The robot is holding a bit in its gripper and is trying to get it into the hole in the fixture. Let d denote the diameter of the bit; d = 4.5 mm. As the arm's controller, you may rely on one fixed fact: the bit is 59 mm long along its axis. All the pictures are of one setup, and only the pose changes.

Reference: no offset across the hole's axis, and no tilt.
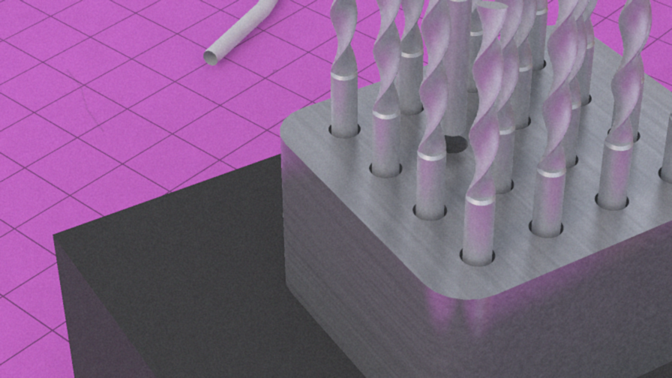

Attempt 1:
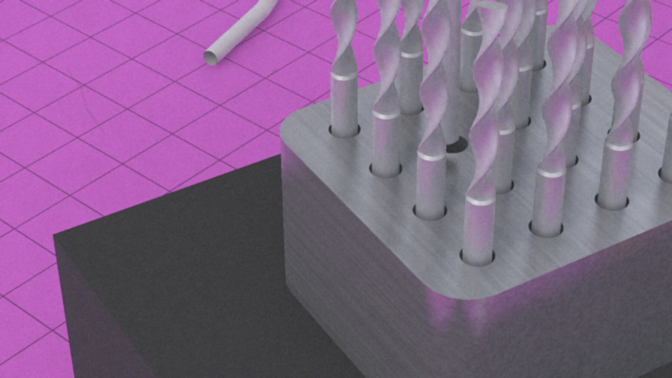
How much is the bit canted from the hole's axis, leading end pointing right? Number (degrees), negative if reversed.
1.3

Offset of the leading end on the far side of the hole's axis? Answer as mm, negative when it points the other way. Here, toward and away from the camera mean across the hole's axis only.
-2.5

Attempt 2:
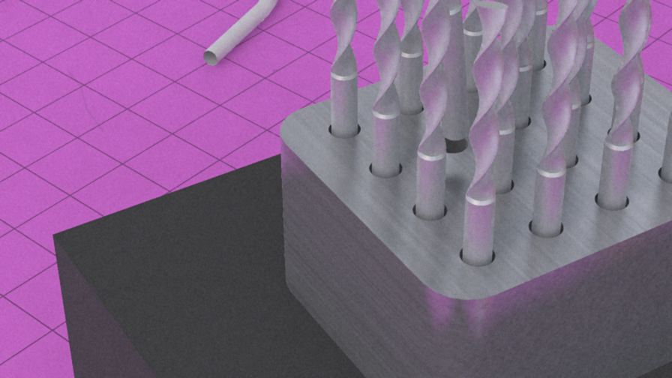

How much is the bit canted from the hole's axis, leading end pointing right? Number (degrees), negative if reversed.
4.9

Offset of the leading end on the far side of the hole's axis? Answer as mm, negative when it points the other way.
-3.7

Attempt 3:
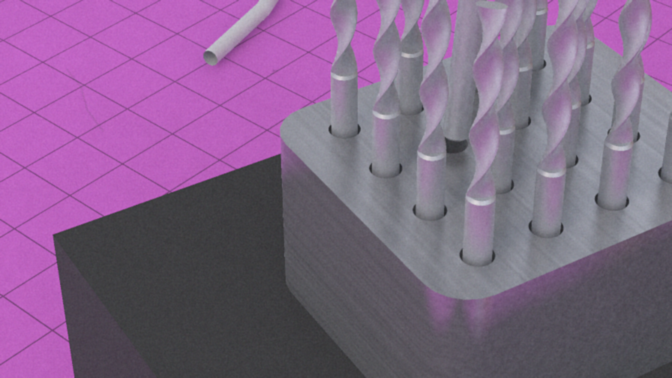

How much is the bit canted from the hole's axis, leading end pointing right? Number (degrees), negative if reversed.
-4.1

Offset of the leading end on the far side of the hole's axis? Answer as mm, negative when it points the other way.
-0.9
